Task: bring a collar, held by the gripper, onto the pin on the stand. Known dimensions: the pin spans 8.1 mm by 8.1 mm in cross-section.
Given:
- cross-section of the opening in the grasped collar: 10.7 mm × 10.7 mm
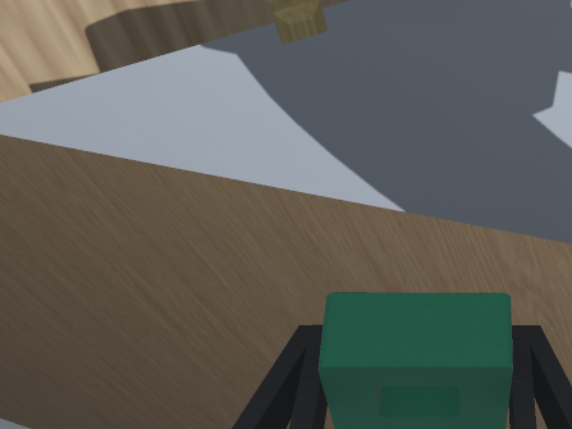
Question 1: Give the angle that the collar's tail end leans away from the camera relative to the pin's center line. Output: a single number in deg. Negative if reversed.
-2
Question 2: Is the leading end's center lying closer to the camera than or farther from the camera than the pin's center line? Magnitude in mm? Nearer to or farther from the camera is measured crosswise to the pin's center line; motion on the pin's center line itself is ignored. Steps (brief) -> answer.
Leading end at x=421, y=330, pin at x=303, y=29
Gap along the axis ≈ 55.8 mm
Pushed straight on, it lands at x=317, y=43
Its miss has a component of 16.9 px farther from the camera
Scale that way ≈ 4.0 px/mm
Offset = 16.9 / 4.0 = 4.2 mm
=> farther, 4.2 mm
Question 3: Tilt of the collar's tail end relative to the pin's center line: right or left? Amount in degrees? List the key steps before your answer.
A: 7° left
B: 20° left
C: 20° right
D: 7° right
Leading end at x=421, y=330
10 mm back along its center line: x=418, y=403
If it were straight, that would be at x=445, y=398
The difference has a component of 27.7 px left
At about 7.84 px/mm, that's 27.7 / 7.84 = 3.5 mm
Its tail end leans asin(3.5 / 10) = 20° that way, so its leading end points right
=> B
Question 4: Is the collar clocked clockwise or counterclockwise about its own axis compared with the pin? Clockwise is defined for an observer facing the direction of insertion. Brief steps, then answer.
Across its leading end, its midline runs from x=334, y=330 to x=507, y=330
Matched to the pin, that would run from x=335, y=332 to x=507, y=328
So it's rolled about 3° clockwise
=> clockwise
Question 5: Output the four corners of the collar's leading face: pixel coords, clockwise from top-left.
x=325, y=291, x=511, y=291, x=503, y=364, x=342, y=364
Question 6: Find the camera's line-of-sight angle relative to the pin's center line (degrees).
47°
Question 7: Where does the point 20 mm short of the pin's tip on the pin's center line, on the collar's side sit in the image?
x=335, y=119
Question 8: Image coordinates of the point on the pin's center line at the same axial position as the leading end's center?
x=407, y=322
